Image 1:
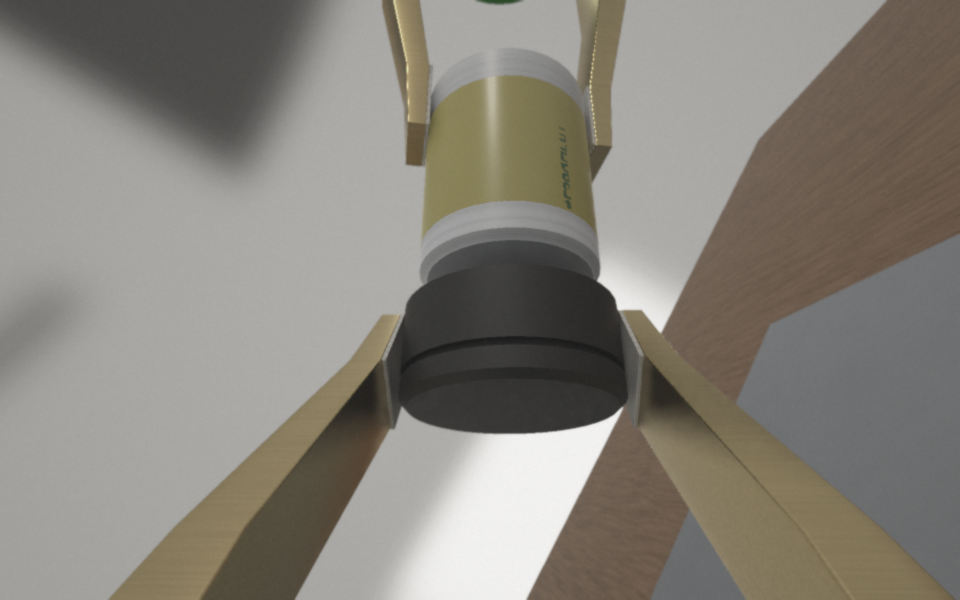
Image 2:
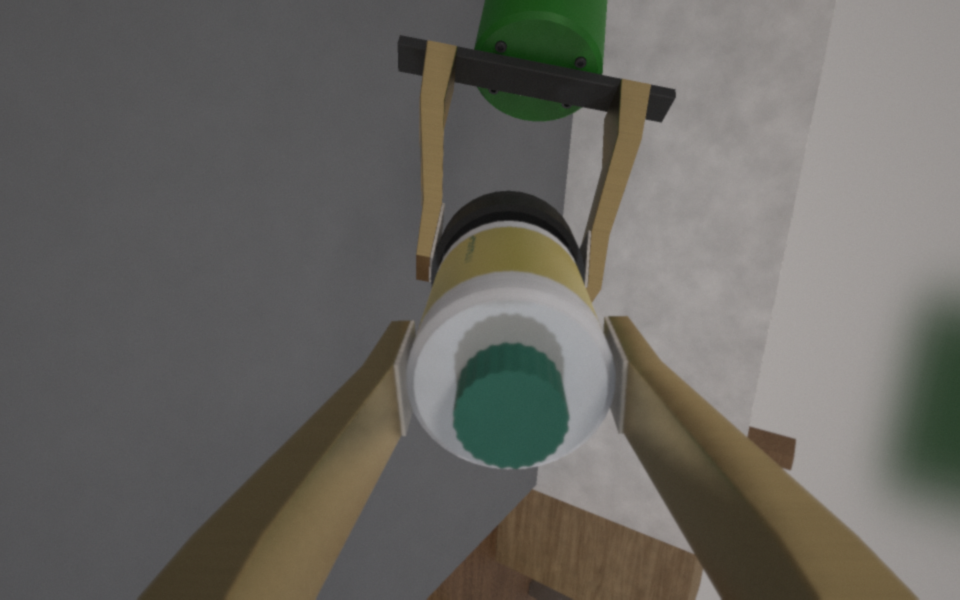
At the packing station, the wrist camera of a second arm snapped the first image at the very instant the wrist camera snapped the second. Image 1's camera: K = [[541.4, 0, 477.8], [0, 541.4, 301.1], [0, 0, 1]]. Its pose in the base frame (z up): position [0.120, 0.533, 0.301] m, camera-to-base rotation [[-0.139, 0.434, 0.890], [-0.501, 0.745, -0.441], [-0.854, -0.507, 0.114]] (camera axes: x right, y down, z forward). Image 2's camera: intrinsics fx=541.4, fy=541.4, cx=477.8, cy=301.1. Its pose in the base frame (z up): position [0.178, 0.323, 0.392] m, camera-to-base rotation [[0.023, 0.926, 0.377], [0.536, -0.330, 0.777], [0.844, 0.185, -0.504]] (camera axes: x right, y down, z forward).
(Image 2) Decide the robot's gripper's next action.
It's lined up and straight, so guide it straight in.
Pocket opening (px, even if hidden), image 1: [510, 316]
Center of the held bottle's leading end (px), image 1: [509, 284]
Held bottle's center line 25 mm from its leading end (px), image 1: [507, 204]
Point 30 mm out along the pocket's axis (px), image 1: [507, 216]
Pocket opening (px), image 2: [507, 280]
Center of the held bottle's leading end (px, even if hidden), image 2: [507, 289]
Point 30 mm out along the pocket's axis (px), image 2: [508, 316]
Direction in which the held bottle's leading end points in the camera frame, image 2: [0.04, -0.38, 0.92]
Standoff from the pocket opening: 9 mm
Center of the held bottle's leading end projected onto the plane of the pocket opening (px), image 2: [507, 280]
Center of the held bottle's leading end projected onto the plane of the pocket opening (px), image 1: [510, 316]
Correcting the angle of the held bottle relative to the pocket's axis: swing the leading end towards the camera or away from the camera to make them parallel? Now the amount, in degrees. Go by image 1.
0.0°
